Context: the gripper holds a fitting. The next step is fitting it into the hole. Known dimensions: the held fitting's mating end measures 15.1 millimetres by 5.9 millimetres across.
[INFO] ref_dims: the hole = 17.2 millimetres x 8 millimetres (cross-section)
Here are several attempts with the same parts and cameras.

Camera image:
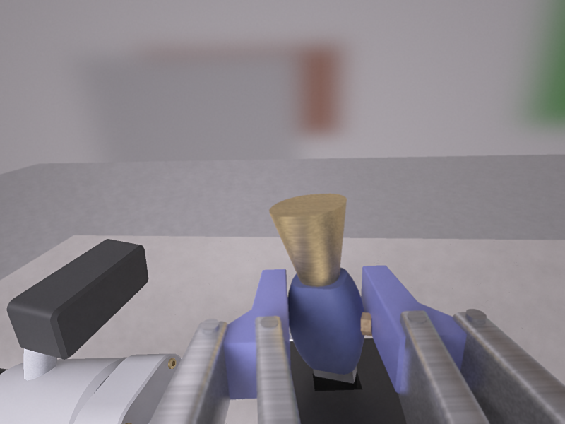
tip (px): [335, 373]
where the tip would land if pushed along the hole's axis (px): [335, 376]
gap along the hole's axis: 1.3 mm

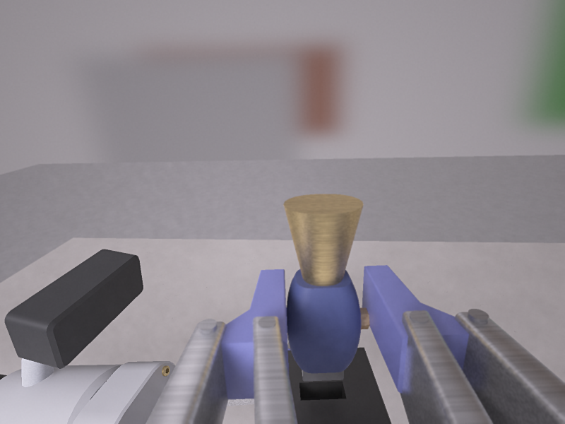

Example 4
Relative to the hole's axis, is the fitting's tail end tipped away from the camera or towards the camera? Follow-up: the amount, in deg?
0°
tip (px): [322, 374]
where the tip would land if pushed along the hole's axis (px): [322, 390]
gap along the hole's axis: 7.8 mm

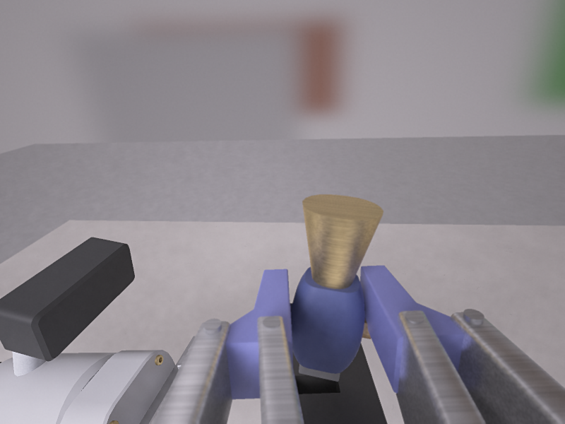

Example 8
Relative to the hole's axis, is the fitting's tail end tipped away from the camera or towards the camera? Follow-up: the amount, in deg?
1° away
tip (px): [319, 371]
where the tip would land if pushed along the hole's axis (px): [319, 376]
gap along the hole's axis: 2.9 mm
